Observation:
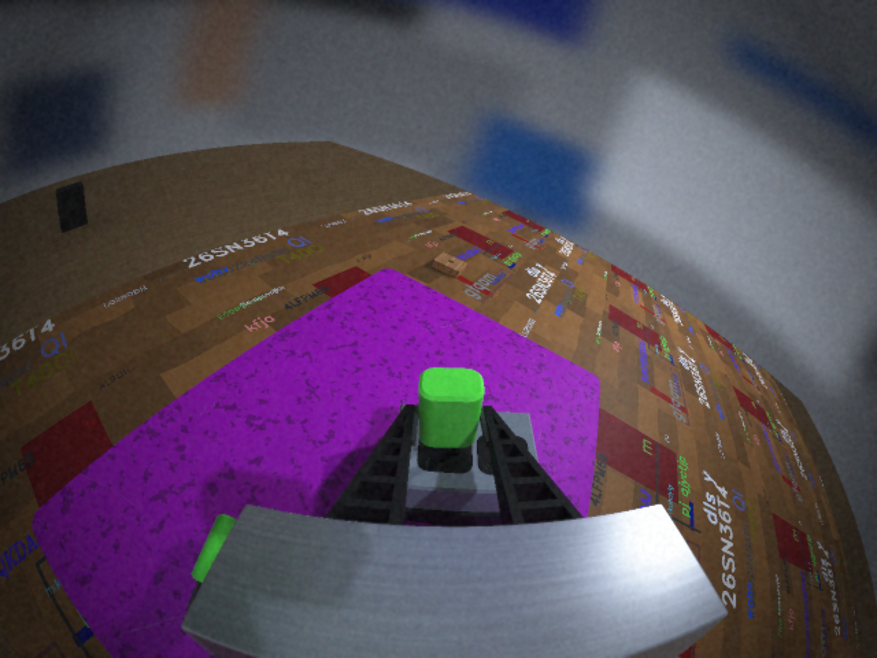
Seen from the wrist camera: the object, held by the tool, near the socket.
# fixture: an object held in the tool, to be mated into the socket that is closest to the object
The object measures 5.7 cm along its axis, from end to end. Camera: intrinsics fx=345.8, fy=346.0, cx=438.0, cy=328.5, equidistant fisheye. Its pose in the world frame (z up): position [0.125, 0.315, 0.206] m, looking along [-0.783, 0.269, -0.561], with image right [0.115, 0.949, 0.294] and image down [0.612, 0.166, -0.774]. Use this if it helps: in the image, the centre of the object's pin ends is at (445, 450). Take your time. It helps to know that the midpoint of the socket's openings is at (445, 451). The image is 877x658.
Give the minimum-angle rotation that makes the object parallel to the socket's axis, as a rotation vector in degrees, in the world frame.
[-2, 0, 0]

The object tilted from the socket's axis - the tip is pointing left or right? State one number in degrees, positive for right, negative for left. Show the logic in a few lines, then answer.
Tip at (445, 450)
50 mm back along its center line: (450, 391)
If it were straight, that would be at (455, 391)
The difference has a component of 4.2 px left
At about 2.09 px/mm, that's 4.2 / 2.09 = 2.0 mm
Its back end leans asin(2.0 / 50) = 2° that way, so its tip points right
=> +2

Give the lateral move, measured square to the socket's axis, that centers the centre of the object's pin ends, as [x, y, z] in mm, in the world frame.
[0.0, 0.1, 0.0]

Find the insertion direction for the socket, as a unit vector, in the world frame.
[0.03, 0.21, -0.98]

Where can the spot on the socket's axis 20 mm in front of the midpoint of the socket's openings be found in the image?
(448, 430)

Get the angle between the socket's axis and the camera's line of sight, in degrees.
35°

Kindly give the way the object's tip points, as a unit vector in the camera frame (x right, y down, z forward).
[-0.04, 0.82, 0.58]

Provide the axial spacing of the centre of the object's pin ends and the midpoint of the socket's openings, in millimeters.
0.5 mm

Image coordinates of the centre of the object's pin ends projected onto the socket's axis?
(445, 450)

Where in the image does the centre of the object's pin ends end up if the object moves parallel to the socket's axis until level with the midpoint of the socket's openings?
(445, 451)
